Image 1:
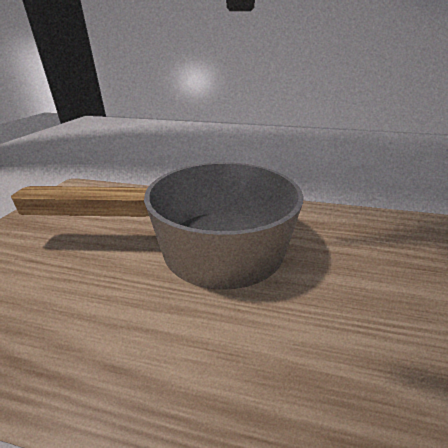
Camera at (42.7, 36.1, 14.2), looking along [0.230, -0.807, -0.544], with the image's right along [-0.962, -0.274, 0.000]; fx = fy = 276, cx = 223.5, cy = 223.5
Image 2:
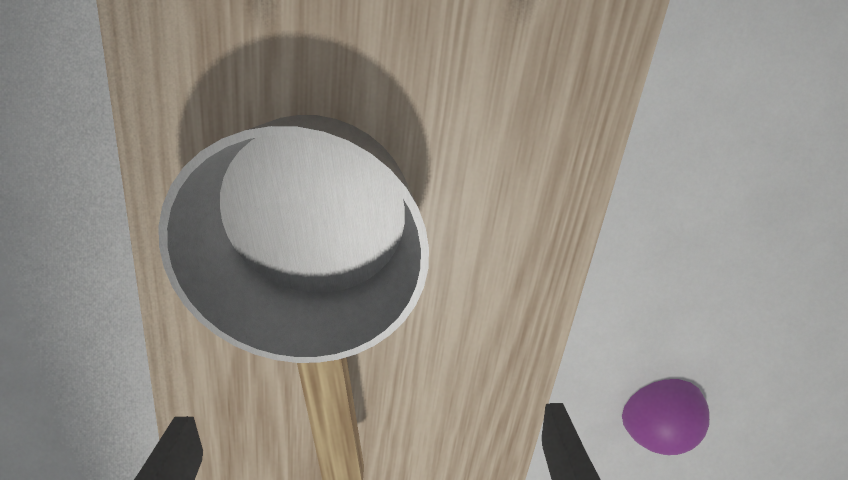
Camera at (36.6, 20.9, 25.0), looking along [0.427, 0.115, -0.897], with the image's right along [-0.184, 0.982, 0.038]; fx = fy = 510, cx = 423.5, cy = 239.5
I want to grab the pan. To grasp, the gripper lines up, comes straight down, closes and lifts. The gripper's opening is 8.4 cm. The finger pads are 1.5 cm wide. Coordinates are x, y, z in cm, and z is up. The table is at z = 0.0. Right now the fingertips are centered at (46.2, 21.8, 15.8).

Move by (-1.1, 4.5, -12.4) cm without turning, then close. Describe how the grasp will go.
It's held firmly, and lifts cleanly.
